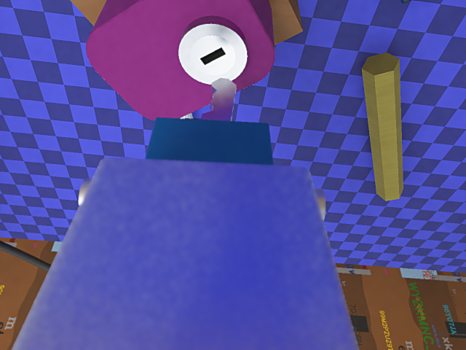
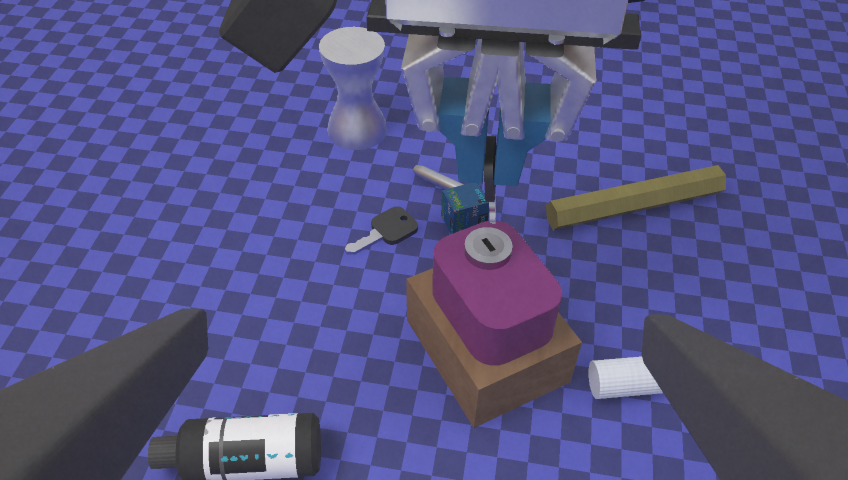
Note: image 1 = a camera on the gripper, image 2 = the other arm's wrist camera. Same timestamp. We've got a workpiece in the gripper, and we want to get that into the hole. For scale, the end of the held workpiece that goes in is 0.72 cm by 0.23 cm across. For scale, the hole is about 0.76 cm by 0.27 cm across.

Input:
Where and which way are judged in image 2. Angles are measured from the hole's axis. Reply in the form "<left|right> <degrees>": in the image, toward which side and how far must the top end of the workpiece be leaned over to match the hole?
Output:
right 6
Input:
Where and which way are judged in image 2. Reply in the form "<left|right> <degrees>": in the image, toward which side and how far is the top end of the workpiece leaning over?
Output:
left 6
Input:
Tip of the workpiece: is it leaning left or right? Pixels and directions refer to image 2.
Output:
Right.
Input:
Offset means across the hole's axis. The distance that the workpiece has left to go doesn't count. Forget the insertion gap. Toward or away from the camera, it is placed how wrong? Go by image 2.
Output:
Too far away from the camera
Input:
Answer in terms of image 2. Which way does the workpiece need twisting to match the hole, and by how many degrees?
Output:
Counterclockwise, 34°
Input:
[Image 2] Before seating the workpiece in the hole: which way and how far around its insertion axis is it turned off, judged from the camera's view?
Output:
clockwise 34°
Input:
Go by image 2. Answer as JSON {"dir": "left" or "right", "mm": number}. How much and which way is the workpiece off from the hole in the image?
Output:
{"dir": "right", "mm": 0.8}
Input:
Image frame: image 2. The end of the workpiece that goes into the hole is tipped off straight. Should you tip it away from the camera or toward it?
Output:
toward
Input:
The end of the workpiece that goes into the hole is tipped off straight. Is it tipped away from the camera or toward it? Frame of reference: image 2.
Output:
away
